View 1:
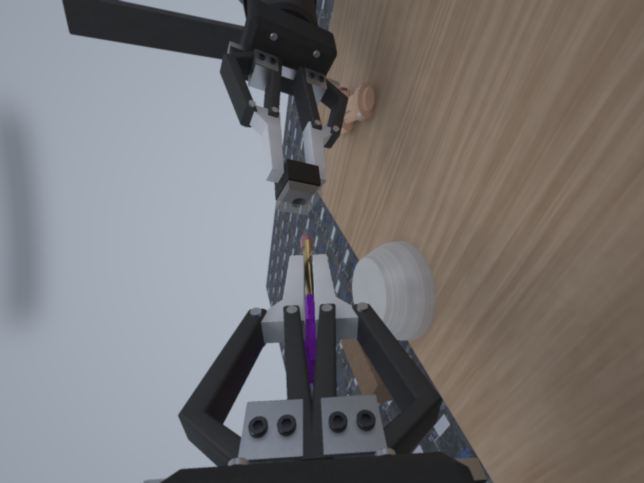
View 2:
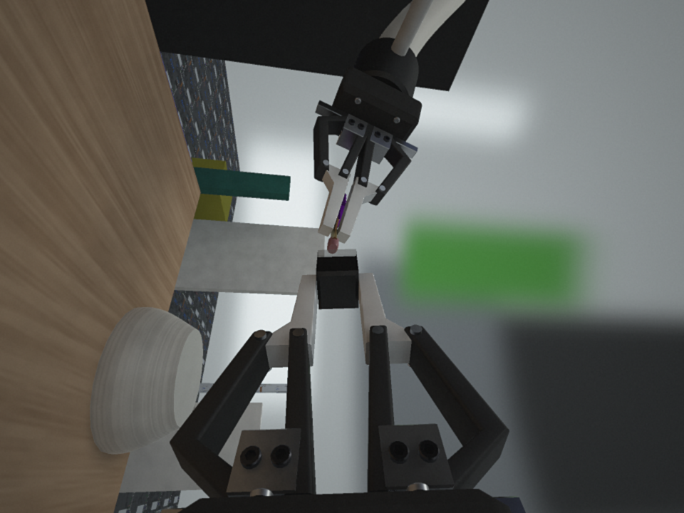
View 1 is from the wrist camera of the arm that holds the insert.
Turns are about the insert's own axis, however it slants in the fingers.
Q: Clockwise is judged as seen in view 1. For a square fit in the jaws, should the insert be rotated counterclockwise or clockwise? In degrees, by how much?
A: 9° counterclockwise
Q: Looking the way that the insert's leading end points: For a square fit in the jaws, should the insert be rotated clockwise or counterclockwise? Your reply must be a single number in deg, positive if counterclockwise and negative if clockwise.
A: +9
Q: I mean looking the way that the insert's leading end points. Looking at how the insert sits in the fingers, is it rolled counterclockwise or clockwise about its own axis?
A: Clockwise
